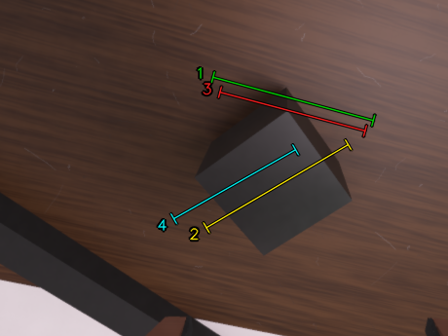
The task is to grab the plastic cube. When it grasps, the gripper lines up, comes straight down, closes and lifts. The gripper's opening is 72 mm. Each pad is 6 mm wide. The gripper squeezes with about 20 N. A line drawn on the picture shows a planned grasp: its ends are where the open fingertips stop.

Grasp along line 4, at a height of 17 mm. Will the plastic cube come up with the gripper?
No.
